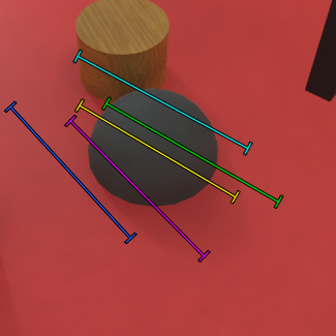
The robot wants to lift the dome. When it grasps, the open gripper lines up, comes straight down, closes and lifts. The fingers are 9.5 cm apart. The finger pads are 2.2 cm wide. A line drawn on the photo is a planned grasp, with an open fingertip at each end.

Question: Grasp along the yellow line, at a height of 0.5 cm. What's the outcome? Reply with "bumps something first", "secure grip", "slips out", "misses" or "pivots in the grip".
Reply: secure grip
